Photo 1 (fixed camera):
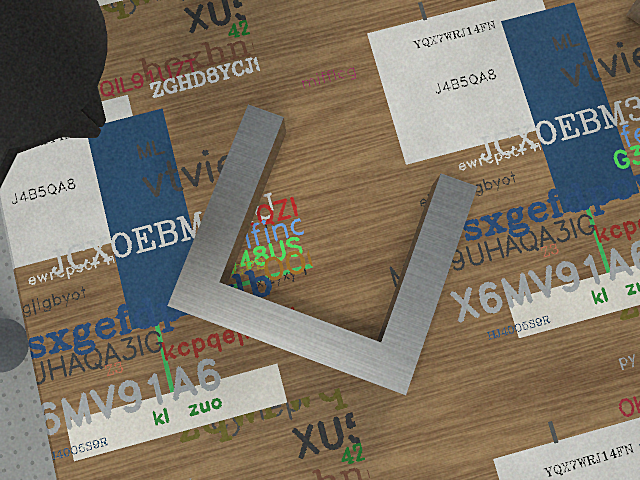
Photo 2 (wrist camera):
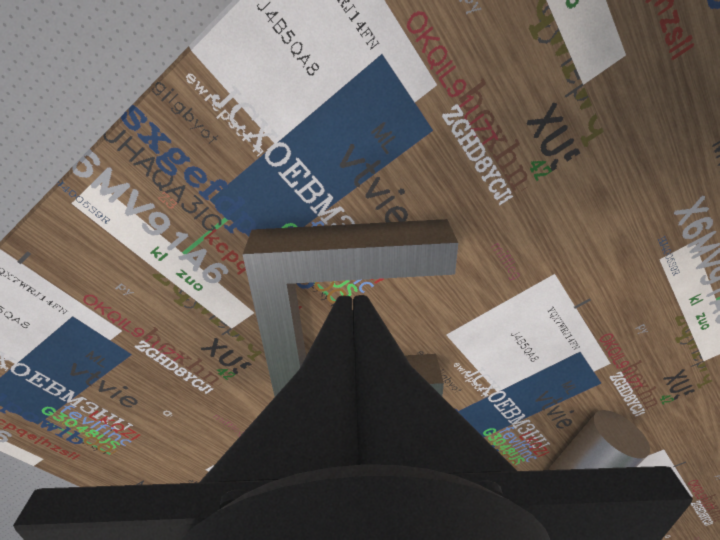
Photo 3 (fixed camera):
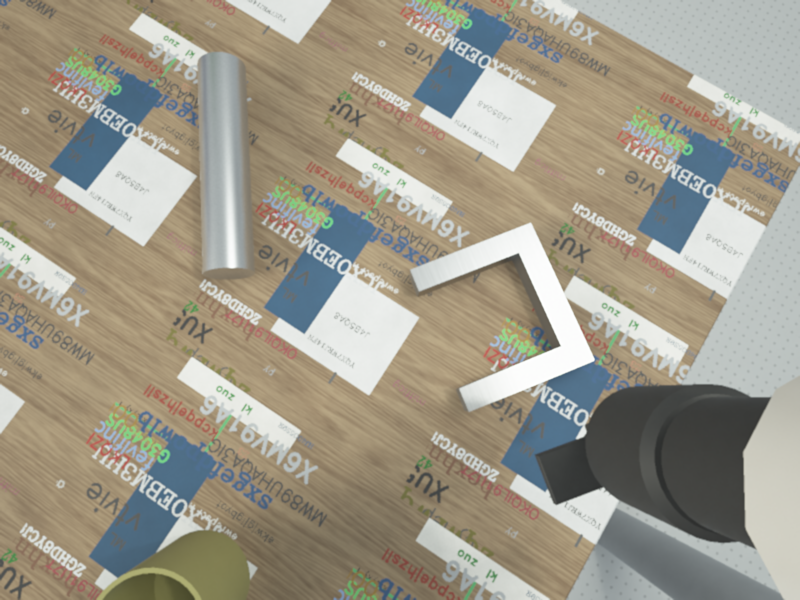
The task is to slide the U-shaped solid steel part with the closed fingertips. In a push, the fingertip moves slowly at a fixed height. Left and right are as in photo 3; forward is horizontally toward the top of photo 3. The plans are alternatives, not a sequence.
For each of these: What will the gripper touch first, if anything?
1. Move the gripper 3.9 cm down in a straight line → Nothing
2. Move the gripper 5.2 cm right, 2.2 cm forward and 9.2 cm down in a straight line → Nothing
